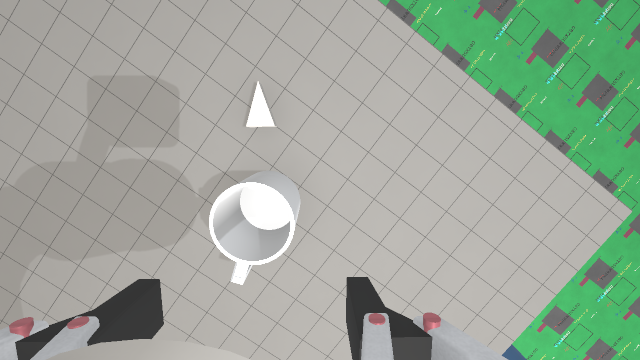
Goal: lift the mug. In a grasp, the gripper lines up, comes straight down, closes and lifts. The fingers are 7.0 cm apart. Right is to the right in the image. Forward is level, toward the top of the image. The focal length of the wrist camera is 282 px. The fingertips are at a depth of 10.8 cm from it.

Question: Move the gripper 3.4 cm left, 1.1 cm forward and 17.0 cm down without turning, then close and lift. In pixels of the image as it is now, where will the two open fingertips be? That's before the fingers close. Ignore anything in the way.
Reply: (220, 192) and (292, 191)

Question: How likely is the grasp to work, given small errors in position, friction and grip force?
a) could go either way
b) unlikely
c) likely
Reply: a
